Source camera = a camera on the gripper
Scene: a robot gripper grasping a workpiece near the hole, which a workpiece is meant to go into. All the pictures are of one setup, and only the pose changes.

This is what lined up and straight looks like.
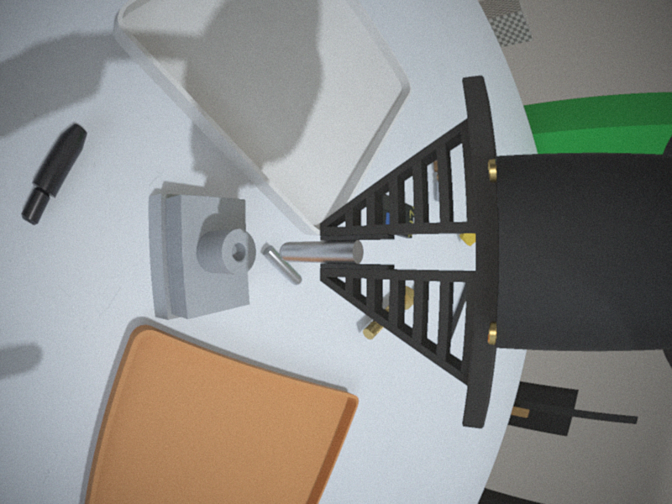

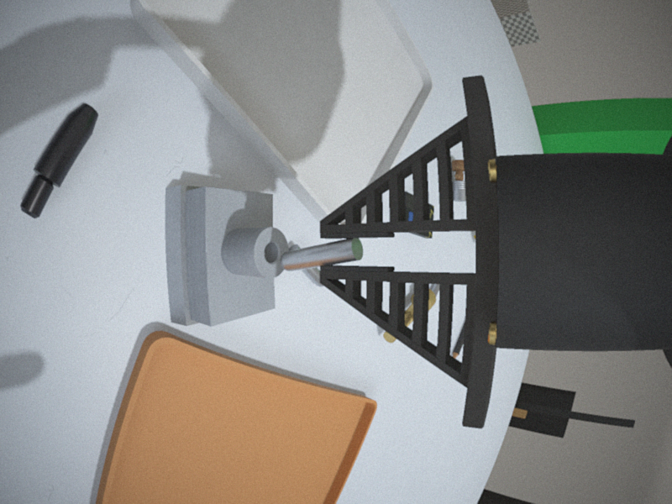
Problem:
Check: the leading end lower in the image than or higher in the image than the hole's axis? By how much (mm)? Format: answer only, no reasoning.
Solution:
lower, 3 mm

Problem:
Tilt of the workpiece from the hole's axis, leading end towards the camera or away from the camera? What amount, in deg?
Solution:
away, 1 degree

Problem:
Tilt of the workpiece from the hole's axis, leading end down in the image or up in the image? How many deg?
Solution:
down, 10 degrees

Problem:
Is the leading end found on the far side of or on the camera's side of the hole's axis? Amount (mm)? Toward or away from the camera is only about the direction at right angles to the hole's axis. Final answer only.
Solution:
far side, 1 mm
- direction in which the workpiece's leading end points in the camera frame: [-0.83, 0.16, 0.53]

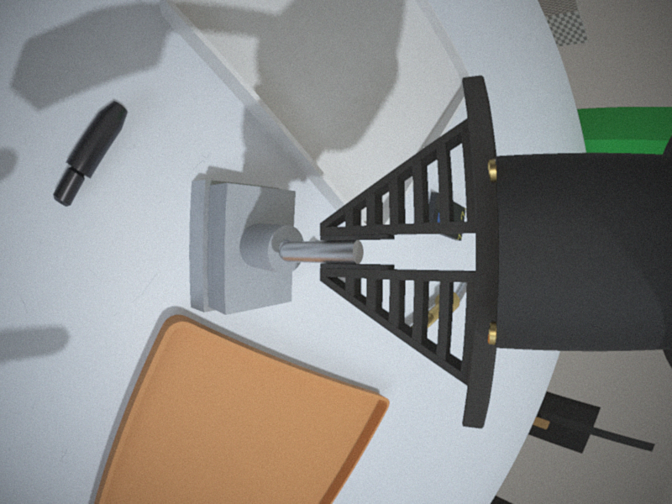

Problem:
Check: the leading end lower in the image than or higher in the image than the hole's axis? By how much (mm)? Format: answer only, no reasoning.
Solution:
lower, 1 mm

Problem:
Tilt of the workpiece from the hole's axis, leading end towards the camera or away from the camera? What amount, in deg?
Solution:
towards, 7 degrees

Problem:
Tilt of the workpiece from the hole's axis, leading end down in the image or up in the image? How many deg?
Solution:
down, 6 degrees

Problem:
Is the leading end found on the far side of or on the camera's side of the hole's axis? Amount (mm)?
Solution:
camera's side, 6 mm
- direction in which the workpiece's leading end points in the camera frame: [-0.85, 0.00, 0.52]

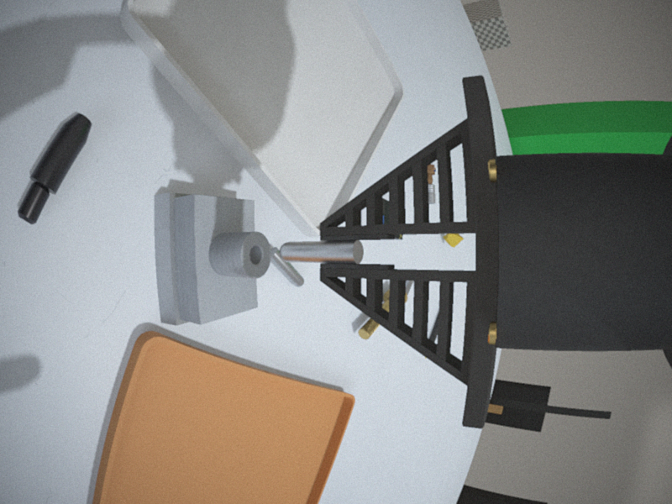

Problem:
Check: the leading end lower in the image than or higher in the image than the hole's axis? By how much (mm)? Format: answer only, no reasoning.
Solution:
higher, 1 mm

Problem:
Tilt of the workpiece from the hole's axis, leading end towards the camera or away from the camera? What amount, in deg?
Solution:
away, 5 degrees

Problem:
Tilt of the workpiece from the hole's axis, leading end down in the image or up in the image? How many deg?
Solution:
0 degrees

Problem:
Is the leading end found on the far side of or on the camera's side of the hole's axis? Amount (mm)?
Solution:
camera's side, 4 mm
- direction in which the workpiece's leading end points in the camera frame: [-0.85, 0.00, 0.52]

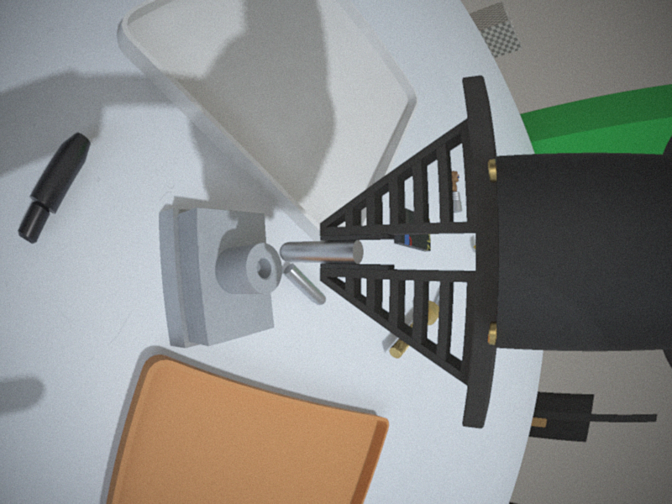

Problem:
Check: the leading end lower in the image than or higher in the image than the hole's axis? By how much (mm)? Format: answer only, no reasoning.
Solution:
higher, 5 mm

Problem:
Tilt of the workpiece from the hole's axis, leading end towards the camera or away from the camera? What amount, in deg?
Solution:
0 degrees

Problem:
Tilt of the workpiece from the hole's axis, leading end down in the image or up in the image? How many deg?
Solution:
up, 5 degrees

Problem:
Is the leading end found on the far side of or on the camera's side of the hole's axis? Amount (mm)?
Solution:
far side, 2 mm
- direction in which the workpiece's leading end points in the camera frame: [-0.85, 0.00, 0.52]

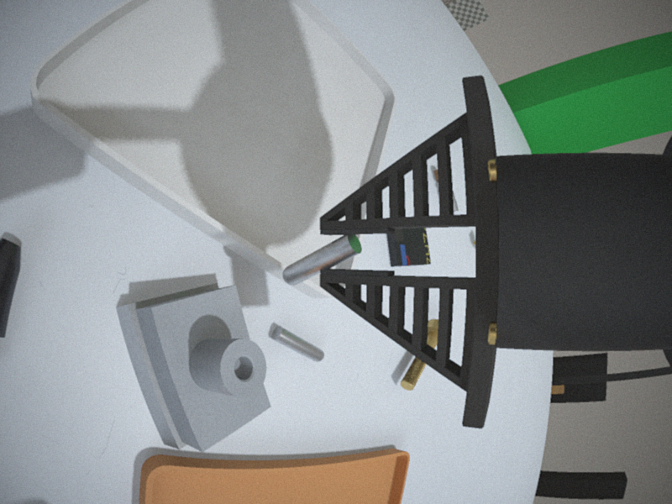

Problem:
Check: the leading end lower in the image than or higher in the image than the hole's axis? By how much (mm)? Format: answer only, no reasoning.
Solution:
higher, 28 mm

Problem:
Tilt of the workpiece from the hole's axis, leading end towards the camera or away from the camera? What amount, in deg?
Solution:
away, 2 degrees

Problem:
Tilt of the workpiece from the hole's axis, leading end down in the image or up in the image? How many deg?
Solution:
down, 12 degrees

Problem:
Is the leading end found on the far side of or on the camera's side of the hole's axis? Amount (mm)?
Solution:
far side, 20 mm
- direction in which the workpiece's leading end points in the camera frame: [-0.77, 0.40, 0.49]

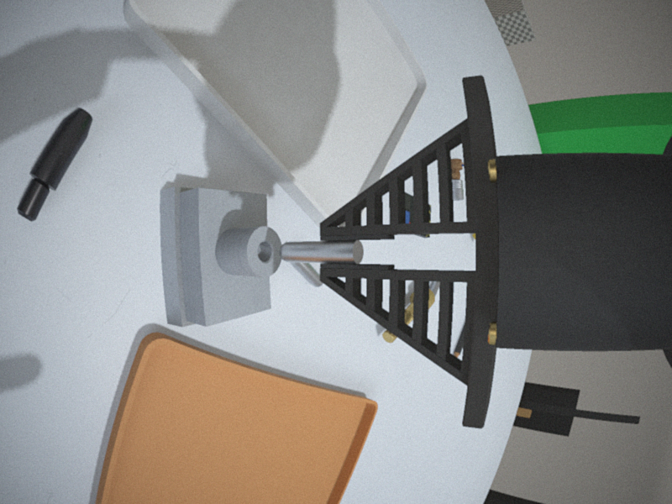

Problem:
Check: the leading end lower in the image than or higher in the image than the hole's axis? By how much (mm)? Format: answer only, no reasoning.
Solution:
0 mm

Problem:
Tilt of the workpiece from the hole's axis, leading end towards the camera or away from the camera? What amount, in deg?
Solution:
0 degrees

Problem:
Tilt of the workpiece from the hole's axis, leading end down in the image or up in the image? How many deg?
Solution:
0 degrees

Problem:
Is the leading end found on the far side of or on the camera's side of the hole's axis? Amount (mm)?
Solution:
far side, 2 mm
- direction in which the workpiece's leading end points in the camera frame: [-0.85, 0.00, 0.52]

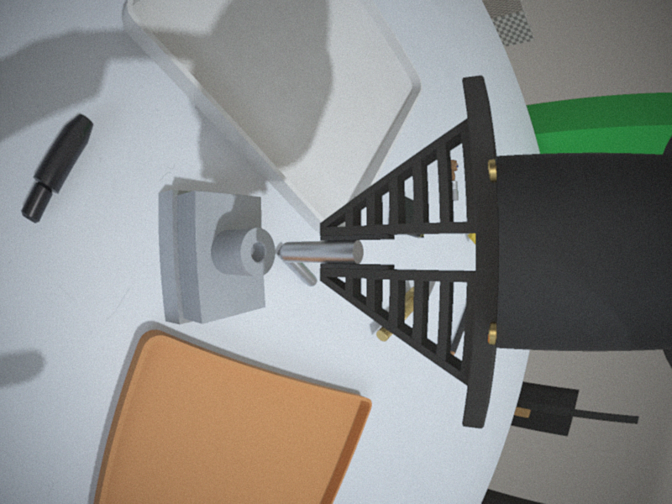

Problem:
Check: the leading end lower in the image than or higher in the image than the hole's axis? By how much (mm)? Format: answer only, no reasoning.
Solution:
0 mm

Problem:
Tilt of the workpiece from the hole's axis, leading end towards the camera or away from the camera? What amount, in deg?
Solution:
0 degrees

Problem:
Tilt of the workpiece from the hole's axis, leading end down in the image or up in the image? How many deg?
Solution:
0 degrees

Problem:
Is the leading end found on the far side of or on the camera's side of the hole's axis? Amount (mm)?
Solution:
0 mm
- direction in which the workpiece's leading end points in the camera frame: [-0.85, 0.00, 0.52]
